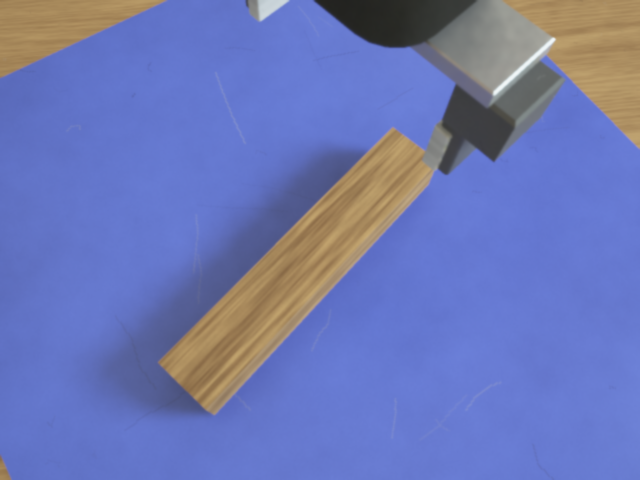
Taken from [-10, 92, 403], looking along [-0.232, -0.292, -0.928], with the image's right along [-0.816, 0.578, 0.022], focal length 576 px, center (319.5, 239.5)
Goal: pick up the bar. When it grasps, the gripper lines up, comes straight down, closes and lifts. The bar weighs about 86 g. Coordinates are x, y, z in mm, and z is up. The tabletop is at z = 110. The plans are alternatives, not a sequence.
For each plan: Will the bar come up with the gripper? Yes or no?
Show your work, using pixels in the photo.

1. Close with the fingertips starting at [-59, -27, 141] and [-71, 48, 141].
Open fingertips: [251, 202] and [359, 308]
Their height above the table: 31 mm
Way in: clear.
Between the pads: nothing. They close 4 mm short of it.
Answer: No

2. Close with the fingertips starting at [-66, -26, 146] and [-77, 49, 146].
Open fingertips: [261, 191] and [372, 297]
Their height above the table: 36 mm
Way in: clear.
Between the pads: nothing. They close 9 mm short of it.
Answer: No

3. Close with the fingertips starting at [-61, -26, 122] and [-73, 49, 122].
Open fingertips: [258, 216] and [361, 316]
Their height above the table: 12 mm
Way in: clear.
The fingers overlap it by 15 mm from their tips.
Width at the pads: 32 mm
Once gripped, the pads press on it head-on.
Weight: about 86 g
Center of mass: [308, 263], 1 mm horizontally from the middle of where it's gripped
The pads can hold that.
Answer: Yes

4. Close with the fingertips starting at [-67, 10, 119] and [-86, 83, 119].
Open fingertips: [305, 264] and [423, 359]
Their height above the table: 9 mm
Way in: a finger hits the bar at [292, 264].
Answer: No

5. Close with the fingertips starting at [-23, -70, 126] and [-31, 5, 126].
Open fingertips: [151, 188] and [241, 291]
Their height above the table: 16 mm
Way in: a finger hits the bar at [253, 274].
Answer: No
